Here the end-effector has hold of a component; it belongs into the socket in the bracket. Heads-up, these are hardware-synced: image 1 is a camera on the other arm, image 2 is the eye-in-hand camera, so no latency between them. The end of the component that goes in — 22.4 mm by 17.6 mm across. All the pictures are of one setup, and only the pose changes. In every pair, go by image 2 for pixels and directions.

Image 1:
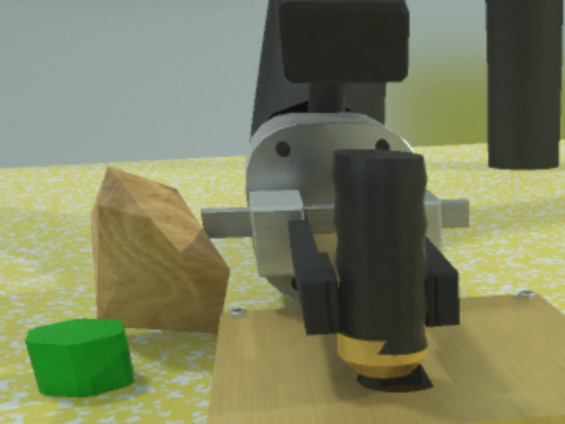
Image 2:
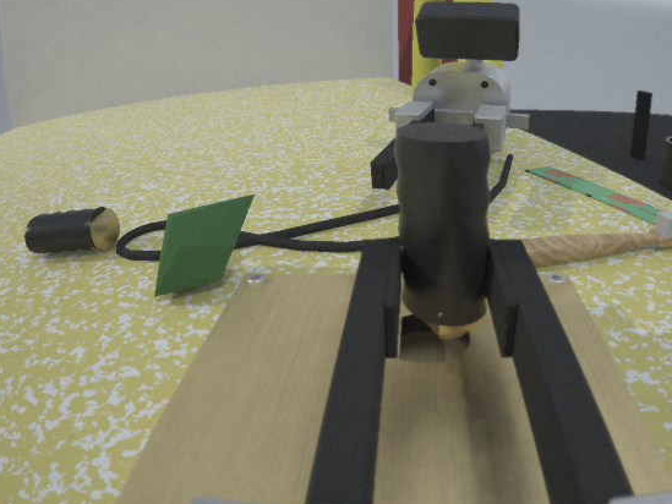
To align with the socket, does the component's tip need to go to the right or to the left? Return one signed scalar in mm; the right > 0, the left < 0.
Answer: -4.5
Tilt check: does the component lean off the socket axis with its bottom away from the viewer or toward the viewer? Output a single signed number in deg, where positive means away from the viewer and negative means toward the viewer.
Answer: 0.1
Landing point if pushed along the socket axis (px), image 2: (443, 333)

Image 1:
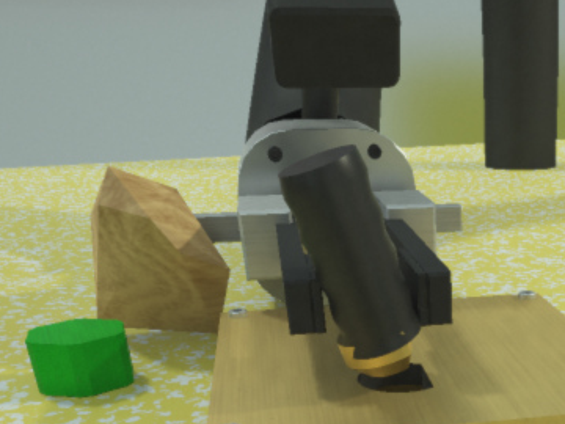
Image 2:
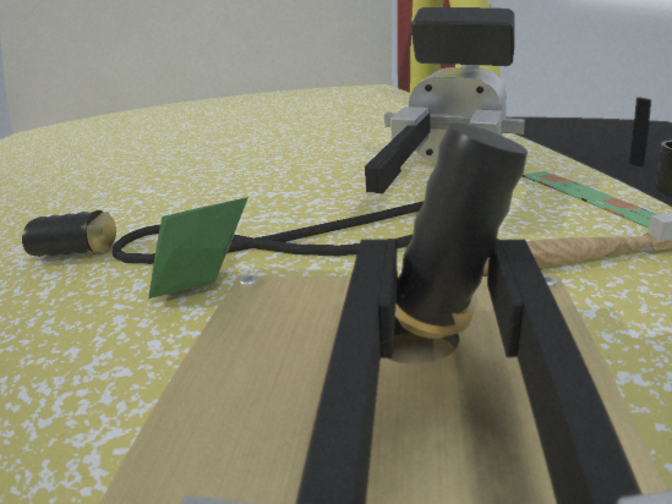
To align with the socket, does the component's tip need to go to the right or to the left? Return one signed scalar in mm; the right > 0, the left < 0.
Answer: -2.0
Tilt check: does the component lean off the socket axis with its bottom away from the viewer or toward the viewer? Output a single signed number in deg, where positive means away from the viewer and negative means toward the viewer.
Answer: -0.5
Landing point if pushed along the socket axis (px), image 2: (422, 335)

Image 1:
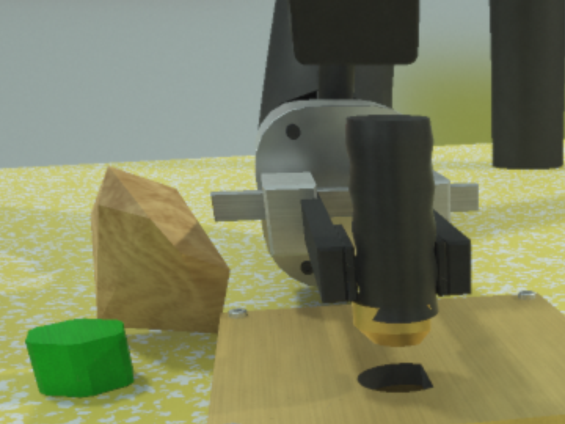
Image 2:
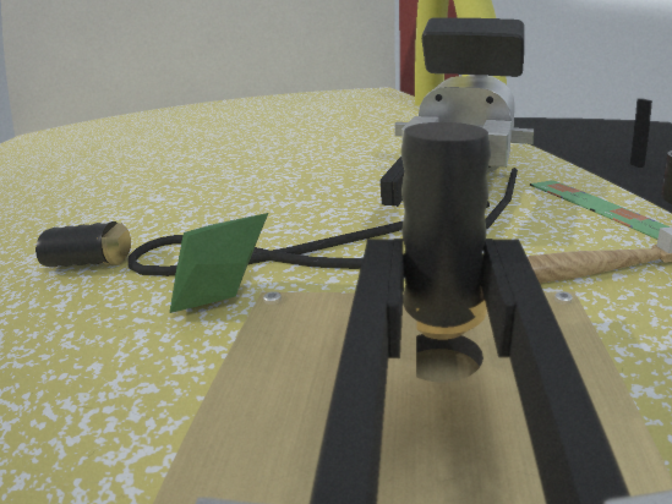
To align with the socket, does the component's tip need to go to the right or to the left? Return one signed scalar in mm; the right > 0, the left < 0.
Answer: 0.0
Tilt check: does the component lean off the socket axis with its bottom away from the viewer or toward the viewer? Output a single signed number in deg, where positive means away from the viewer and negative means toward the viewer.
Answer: 0.0
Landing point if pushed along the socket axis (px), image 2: (440, 355)

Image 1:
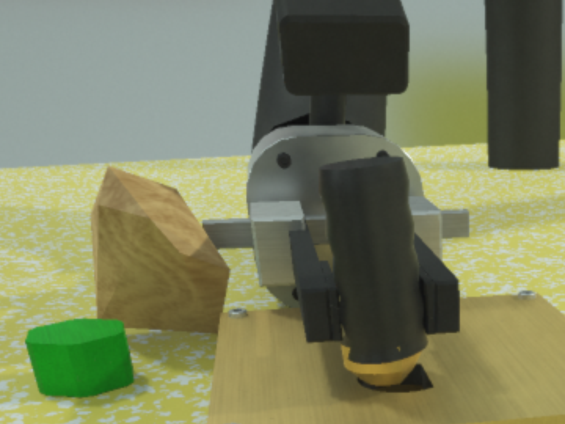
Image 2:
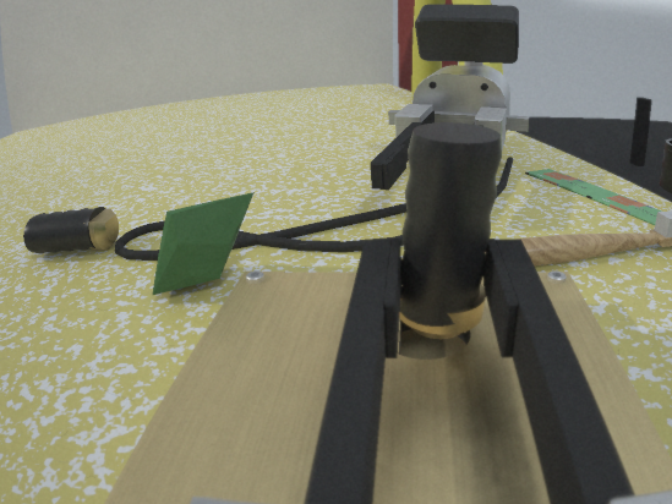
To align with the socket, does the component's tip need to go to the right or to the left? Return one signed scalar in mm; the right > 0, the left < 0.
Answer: -2.9
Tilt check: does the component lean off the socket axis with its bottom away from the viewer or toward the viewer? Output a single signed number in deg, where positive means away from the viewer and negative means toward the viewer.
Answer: 1.3
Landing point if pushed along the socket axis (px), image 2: (437, 327)

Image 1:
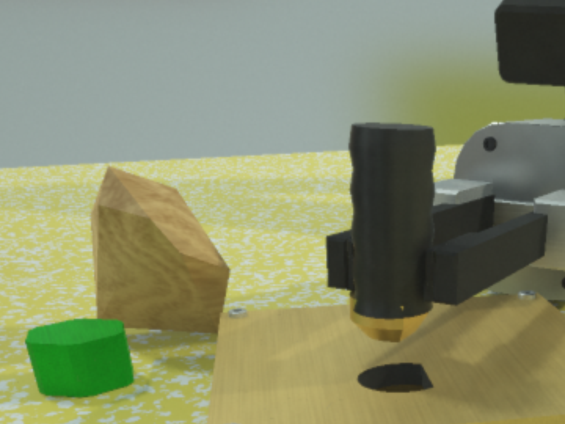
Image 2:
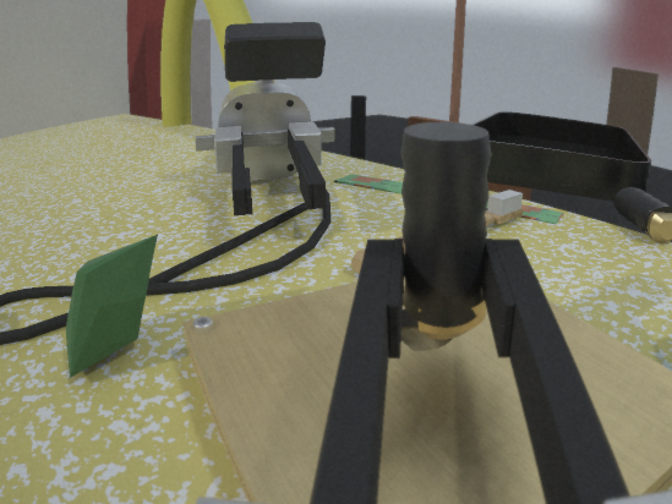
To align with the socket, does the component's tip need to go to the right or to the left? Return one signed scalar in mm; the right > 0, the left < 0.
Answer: -7.1
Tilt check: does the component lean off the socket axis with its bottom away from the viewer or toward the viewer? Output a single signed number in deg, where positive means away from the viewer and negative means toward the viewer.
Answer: 2.0
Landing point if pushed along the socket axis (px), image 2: (439, 348)

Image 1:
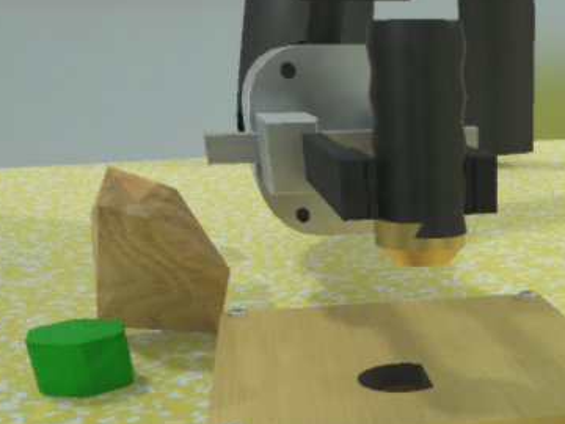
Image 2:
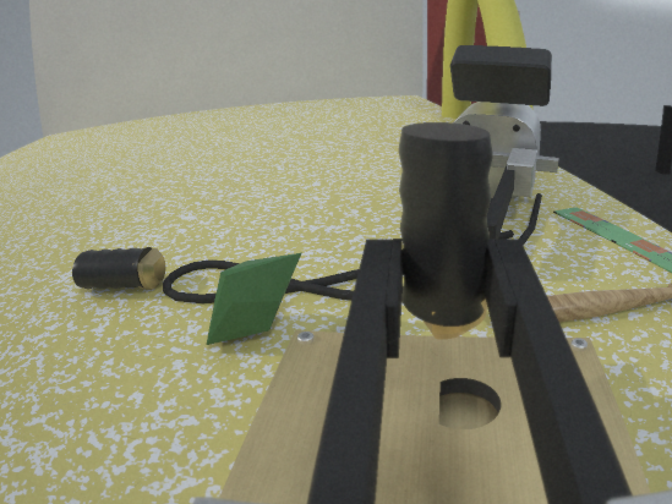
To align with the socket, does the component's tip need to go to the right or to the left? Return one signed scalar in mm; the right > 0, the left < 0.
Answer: 6.6
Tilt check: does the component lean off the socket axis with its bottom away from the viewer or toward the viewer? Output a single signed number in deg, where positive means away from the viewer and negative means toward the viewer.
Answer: 0.0
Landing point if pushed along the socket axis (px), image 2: (439, 405)
